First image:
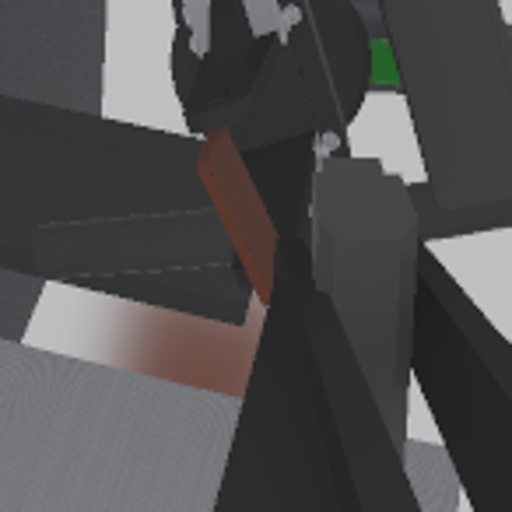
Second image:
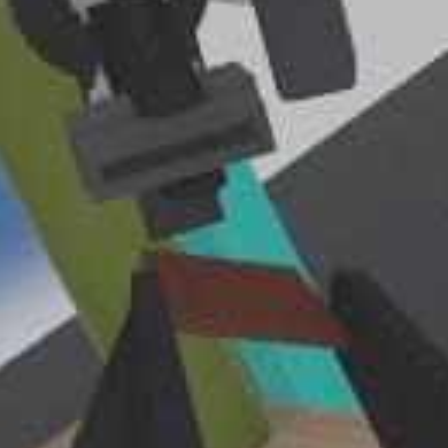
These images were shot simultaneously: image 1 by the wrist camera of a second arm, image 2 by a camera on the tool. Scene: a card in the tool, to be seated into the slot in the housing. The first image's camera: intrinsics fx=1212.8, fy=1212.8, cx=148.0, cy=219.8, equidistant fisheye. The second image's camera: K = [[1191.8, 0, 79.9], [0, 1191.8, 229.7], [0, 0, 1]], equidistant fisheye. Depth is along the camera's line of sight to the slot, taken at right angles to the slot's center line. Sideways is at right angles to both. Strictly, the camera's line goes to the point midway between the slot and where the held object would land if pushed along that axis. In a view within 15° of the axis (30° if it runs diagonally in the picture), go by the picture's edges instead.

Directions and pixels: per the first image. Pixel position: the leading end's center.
(236, 236)
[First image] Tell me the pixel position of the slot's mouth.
(347, 260)
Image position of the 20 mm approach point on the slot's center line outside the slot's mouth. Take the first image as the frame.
(341, 222)
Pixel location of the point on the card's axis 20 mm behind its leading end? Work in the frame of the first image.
(241, 198)
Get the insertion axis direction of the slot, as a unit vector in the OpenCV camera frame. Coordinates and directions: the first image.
[-0.11, 0.27, -0.96]
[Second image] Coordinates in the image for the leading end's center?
(218, 264)
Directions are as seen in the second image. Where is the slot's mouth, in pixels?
(179, 153)
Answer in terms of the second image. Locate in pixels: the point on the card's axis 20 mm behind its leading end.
(242, 304)
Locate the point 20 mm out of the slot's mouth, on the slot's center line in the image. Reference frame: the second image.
(193, 182)
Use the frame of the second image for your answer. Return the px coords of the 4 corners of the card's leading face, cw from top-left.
(141, 248), (294, 266), (292, 279), (139, 261)
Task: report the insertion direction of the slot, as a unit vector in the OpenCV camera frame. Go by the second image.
[-0.02, -0.26, 0.96]
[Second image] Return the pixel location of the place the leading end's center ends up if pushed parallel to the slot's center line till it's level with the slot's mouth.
(211, 248)
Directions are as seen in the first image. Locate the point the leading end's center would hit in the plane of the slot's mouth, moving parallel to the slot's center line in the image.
(233, 253)
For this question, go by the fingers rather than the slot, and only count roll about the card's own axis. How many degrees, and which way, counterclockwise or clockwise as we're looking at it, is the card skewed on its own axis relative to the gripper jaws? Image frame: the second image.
8 degrees clockwise
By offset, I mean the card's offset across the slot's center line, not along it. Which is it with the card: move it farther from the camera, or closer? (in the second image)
Move it closer to the camera, 16.1 mm.
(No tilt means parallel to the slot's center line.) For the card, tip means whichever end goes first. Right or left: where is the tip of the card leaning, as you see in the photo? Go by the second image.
left
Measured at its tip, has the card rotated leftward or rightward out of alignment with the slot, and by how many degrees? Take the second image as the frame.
Leftward, 2°
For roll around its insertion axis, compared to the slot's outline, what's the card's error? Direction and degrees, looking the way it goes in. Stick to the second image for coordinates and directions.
Clockwise 25°
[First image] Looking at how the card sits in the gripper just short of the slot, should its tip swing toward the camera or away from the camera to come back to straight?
Its tip should swing 2° toward the camera.
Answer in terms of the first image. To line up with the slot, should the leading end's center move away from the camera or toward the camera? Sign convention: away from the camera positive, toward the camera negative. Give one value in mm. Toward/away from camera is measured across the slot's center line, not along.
1.1
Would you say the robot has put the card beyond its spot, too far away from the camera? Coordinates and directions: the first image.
No
